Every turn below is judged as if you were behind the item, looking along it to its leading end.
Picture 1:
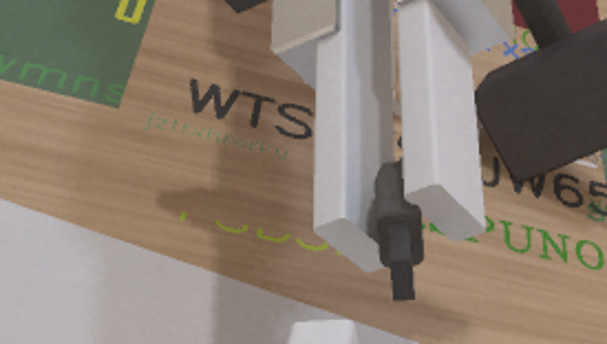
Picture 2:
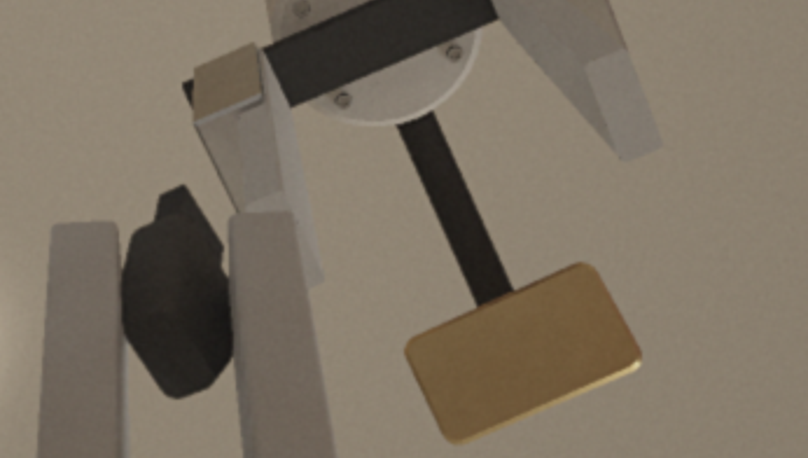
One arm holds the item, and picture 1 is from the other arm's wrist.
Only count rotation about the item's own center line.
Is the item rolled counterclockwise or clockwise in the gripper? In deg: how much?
counterclockwise, 27°

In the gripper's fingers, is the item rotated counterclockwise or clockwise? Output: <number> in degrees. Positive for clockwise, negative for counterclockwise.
-27

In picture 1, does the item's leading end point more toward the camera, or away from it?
toward
